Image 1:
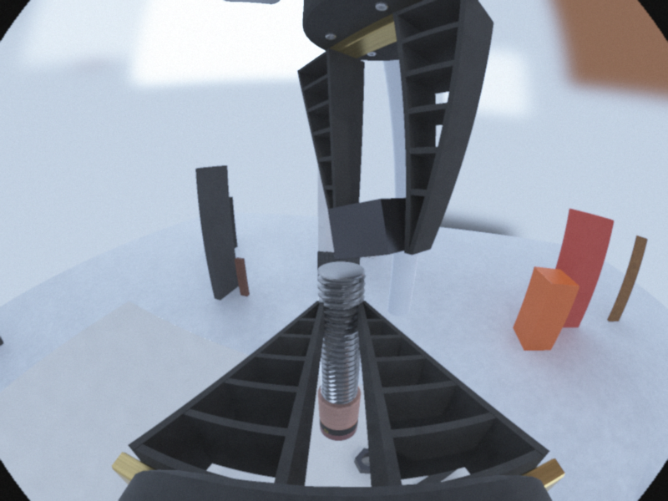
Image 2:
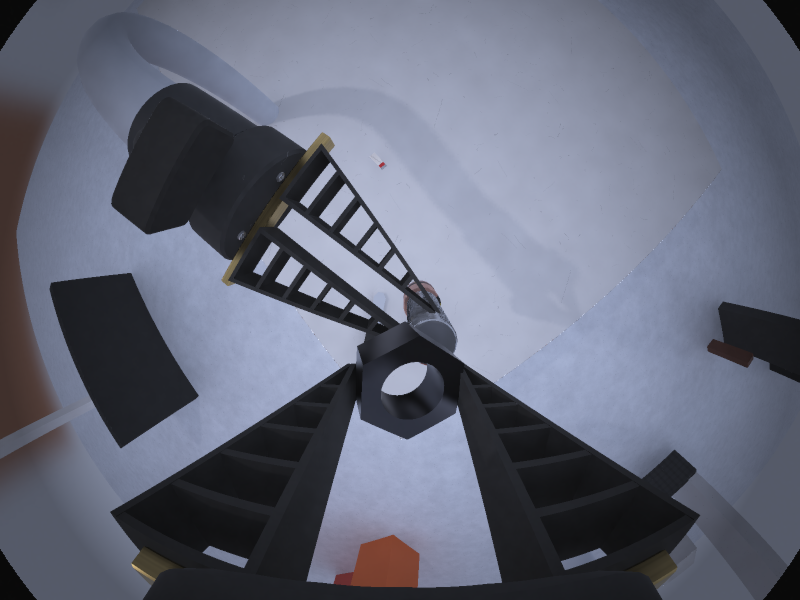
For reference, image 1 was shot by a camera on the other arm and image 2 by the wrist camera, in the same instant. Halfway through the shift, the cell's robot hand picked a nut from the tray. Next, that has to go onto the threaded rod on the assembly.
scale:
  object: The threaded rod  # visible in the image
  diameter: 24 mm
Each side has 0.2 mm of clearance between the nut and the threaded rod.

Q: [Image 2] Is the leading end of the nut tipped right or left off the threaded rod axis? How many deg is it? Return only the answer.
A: 15 degrees left
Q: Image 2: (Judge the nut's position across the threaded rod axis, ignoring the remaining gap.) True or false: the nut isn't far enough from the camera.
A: False
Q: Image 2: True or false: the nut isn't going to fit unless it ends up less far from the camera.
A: True
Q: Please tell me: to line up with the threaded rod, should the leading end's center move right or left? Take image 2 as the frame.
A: right
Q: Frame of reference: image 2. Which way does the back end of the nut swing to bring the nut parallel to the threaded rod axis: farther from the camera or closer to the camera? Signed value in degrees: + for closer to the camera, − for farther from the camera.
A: +2
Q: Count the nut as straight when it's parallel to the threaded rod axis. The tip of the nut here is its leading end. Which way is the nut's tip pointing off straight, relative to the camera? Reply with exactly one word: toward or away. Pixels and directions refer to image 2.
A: toward
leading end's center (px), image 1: (377, 251)
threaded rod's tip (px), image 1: (341, 268)
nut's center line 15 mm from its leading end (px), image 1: (372, 217)
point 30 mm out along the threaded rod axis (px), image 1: (342, 206)
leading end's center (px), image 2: (400, 370)
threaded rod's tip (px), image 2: (432, 343)
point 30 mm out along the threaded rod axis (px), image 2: (439, 369)
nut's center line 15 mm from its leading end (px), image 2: (409, 385)
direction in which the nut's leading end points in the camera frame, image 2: [-0.24, -0.18, 0.95]
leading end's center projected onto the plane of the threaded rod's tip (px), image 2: (400, 361)
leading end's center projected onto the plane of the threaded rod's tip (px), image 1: (376, 273)
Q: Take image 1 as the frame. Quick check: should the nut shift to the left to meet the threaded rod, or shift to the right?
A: It should shift to the left.
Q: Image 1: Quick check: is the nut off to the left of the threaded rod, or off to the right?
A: It's off to the right.
